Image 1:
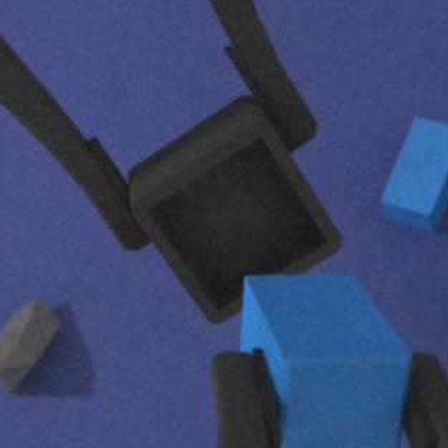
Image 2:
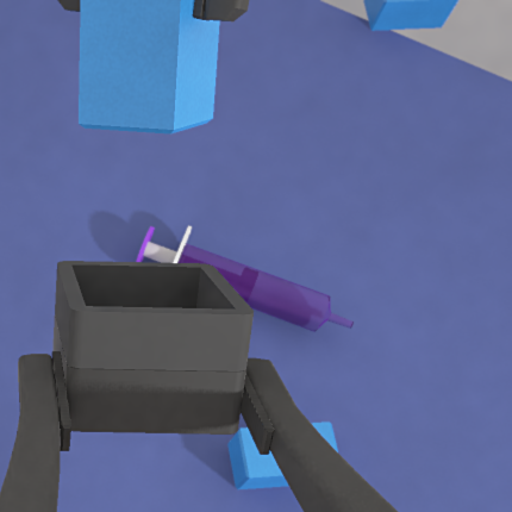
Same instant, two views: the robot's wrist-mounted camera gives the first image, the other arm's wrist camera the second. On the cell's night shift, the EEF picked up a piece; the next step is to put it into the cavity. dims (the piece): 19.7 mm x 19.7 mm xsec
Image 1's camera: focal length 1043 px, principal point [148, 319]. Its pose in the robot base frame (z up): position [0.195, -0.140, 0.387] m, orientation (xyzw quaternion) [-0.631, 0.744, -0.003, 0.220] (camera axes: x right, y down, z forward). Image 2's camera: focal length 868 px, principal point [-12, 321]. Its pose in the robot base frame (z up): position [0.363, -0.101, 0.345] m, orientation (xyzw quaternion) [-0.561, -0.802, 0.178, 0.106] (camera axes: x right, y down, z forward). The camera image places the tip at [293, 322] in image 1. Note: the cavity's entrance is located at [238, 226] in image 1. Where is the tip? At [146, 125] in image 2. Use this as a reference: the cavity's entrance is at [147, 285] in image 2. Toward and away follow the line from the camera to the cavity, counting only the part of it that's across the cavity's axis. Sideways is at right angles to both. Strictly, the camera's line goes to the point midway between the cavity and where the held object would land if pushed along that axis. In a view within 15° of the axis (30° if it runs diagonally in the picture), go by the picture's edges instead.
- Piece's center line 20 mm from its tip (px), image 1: [318, 369]
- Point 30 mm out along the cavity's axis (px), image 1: [260, 281]
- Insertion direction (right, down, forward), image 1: [-0.05, -0.41, 0.91]
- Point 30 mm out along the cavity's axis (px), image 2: [161, 130]
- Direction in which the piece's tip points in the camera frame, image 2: [0.02, 0.94, 0.34]
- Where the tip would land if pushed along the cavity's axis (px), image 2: [134, 269]
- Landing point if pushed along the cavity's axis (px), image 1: [268, 264]
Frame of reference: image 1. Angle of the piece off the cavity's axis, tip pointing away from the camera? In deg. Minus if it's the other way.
0
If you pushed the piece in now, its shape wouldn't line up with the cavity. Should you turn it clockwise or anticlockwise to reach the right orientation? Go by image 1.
Turn it anticlockwise.
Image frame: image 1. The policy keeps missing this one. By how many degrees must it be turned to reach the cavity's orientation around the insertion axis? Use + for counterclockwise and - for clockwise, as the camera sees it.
35°
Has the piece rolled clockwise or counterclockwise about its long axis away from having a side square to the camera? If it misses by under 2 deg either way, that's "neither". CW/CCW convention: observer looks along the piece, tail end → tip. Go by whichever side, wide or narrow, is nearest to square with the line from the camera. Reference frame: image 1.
Clockwise
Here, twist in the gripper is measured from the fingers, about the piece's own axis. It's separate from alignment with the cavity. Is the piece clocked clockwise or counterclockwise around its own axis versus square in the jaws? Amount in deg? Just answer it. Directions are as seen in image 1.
0 deg
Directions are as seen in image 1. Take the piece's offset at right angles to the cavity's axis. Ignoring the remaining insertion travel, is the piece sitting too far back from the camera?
Yes.
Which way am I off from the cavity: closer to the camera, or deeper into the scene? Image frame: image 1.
Deeper into the scene.
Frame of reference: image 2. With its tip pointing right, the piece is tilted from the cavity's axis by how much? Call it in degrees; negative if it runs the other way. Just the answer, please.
2
